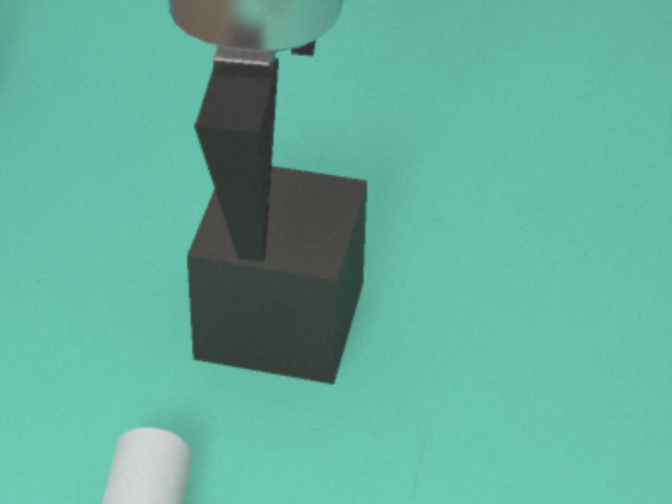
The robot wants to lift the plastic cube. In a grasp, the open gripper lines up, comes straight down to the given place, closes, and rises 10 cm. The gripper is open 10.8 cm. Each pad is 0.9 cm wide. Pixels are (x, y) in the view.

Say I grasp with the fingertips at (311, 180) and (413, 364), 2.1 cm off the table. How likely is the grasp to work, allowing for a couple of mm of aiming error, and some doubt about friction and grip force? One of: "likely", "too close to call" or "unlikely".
unlikely
